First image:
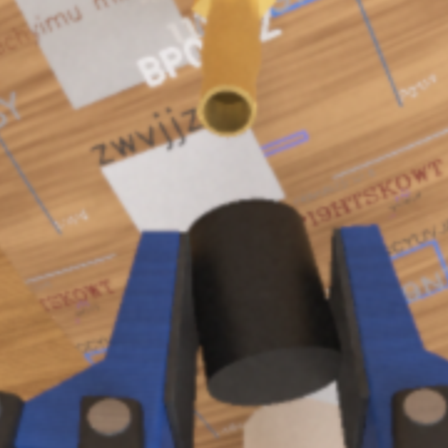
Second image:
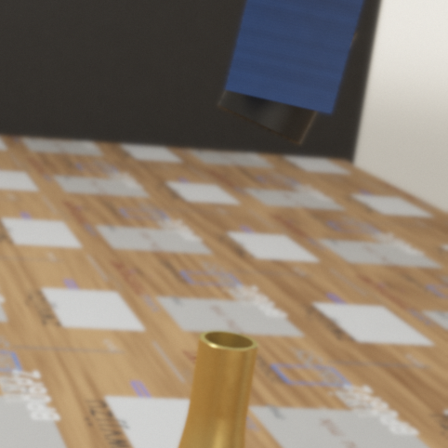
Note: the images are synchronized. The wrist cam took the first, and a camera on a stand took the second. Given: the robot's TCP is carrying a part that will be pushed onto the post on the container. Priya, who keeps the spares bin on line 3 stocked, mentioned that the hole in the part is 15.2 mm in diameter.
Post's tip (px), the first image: (227,112)
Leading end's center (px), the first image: (244,235)
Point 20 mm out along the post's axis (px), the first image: (224,155)
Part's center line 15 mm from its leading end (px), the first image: (262,313)
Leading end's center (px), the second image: (258,125)
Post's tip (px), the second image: (228,339)
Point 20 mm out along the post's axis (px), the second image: (241,254)
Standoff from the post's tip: 48.2 mm
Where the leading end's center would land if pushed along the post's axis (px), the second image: (226,333)
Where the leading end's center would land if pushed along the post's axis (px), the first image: (245,108)
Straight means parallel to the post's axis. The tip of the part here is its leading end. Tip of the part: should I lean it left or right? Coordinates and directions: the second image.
Right.
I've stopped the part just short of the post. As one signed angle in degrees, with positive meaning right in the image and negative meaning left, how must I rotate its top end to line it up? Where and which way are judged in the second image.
-18°
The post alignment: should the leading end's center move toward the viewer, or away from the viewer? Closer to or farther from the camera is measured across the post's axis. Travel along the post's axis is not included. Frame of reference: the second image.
Toward
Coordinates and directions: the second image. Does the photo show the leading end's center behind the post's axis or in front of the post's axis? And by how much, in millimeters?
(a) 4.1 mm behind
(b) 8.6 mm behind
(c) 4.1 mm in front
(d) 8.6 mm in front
a
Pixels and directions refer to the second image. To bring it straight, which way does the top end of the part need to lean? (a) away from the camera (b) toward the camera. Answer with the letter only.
b
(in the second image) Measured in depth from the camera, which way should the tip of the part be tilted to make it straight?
Away from the camera
